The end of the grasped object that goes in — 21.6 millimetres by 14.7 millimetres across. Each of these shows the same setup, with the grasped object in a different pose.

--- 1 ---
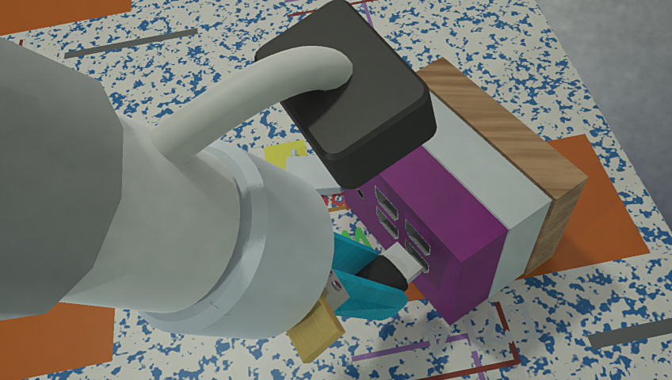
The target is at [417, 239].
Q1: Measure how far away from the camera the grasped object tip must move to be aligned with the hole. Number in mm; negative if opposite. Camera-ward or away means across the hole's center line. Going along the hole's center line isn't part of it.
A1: -5.5
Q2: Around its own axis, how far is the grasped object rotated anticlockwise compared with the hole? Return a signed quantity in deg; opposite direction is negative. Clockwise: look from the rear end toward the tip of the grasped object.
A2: -5.7
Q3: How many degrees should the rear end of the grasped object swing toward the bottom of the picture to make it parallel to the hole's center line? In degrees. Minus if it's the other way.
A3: -5.1
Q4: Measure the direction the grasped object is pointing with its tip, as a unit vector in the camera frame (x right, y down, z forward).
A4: [0.77, -0.57, 0.30]

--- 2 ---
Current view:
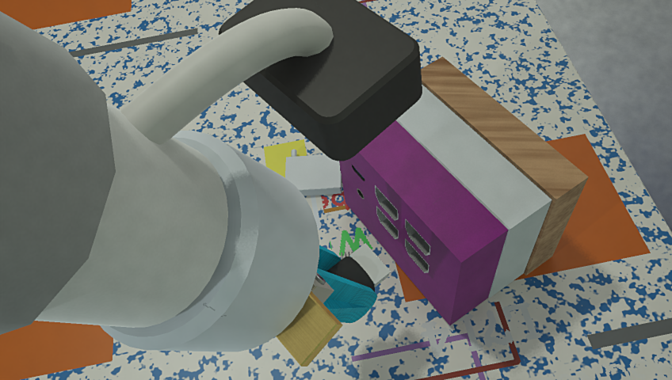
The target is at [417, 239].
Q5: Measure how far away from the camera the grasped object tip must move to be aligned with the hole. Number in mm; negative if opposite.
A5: 4.0
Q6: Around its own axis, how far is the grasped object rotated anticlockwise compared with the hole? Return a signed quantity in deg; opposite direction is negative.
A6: -11.9
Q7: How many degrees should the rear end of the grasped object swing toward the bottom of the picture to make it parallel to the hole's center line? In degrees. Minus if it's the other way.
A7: -4.2
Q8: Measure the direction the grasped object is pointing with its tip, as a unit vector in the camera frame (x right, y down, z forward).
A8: [0.76, -0.53, 0.39]

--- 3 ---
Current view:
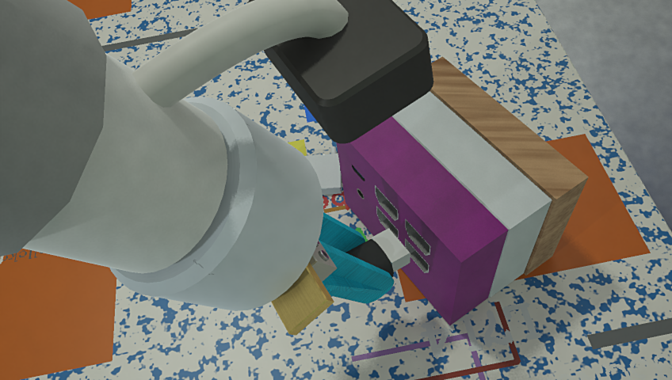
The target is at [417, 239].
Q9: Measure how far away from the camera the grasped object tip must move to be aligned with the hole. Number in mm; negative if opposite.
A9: 5.0
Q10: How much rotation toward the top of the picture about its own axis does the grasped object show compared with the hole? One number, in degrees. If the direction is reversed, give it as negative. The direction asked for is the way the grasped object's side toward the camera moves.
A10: 8.3
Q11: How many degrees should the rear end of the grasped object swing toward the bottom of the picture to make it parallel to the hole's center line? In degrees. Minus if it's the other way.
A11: 4.7
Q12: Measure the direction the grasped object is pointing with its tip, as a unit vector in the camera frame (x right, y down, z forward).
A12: [0.86, -0.43, 0.26]
